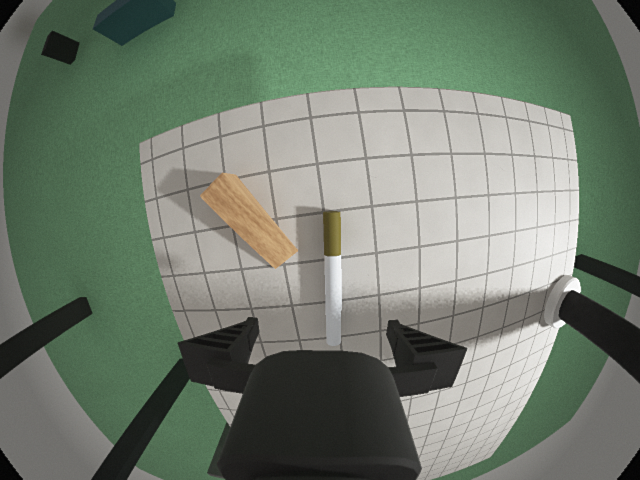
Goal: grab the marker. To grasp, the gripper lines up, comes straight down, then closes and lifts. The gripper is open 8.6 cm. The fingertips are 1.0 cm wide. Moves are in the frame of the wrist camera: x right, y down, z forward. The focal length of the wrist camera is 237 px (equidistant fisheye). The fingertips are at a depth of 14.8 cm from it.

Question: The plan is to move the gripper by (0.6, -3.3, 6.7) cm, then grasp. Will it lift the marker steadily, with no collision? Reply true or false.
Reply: false

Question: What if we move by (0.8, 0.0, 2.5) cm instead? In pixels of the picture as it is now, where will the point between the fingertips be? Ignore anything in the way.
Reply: (332, 316)

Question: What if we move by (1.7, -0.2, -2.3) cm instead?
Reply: (353, 339)

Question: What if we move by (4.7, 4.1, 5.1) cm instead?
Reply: (373, 348)
